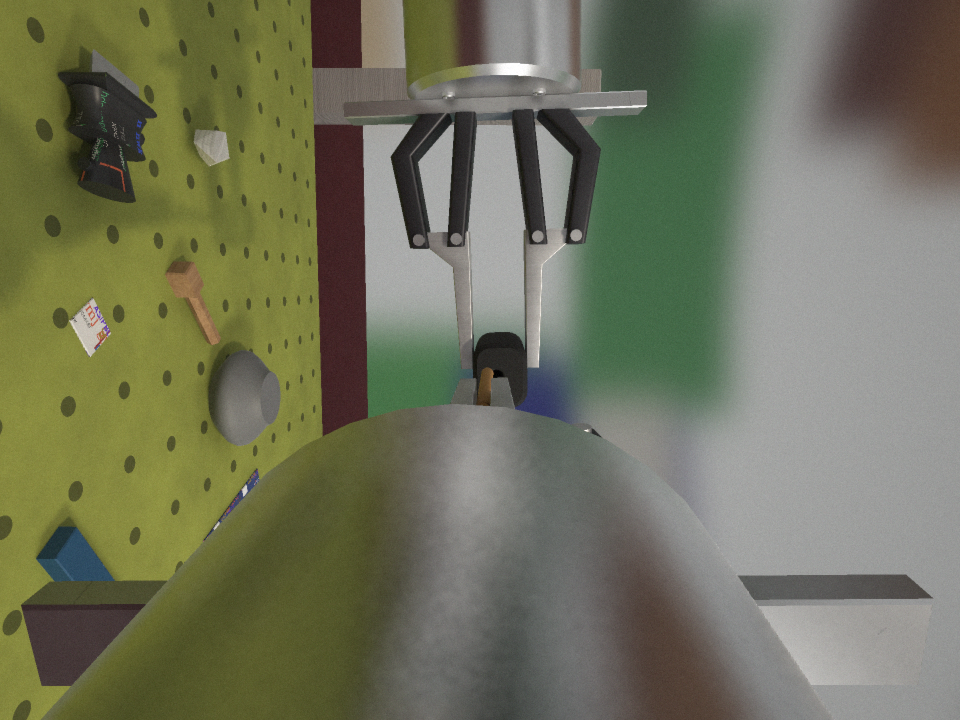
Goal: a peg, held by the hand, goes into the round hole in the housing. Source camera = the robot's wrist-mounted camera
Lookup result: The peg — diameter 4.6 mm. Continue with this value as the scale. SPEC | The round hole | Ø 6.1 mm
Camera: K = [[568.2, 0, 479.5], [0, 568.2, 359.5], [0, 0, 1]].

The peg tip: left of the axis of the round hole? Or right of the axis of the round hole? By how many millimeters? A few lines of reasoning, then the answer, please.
Tip at [487, 373], round hole at [496, 377]
Gap along the axis ≈ 7.1 mm
Pushed straight in, it lands at [487, 370]
Its miss has a component of 8.5 px left
Scale that way ≈ 2.48 px/mm
Offset = 8.5 / 2.48 = 3.4 mm
Answer: Left, 3.4 mm

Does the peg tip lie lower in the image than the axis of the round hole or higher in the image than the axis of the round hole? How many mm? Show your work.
Tip at [487, 373], round hole at [496, 377]
Gap along the axis ≈ 7.1 mm
Pushed straight in, it lands at [487, 370]
Its miss has a component of 7.1 px up in the image
Scale that way ≈ 2.43 px/mm
Offset = 7.1 / 2.43 = 2.9 mm
Answer: Higher, 2.9 mm
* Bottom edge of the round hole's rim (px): [496, 384]
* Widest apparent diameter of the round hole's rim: 15 px
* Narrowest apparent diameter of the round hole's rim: 15 px
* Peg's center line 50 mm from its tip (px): [484, 403]
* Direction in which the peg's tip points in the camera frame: [0.03, -0.16, 0.99]
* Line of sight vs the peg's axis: 11°
